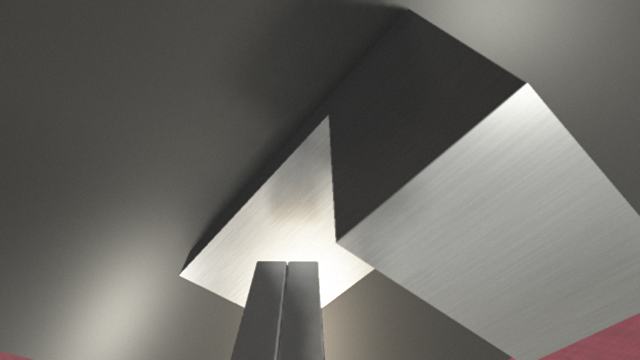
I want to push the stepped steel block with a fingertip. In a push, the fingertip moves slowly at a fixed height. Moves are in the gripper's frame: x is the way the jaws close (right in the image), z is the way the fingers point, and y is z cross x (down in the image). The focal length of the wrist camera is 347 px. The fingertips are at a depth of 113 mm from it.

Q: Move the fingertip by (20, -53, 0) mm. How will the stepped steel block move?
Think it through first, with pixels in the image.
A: The push goes from (288, 275) to (362, 127).
In the image, it goes mostly up.
The center of mass is at (390, 196). Projected to the push's height, it's at (394, 209).
The push's line passes left of the center of mass.
Pushing up, left of the center of mass, turns it clockwise.
Answer: It slides, and turns clockwise by about 15° (seen from above).

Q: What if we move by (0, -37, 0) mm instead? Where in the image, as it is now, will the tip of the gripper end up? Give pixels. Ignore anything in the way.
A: (281, 181)

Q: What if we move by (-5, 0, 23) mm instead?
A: (279, 227)

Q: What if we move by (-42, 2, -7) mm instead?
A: (152, 297)

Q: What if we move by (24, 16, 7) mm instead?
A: (357, 290)

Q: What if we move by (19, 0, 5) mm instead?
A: (346, 264)

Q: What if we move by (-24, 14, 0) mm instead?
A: (222, 302)
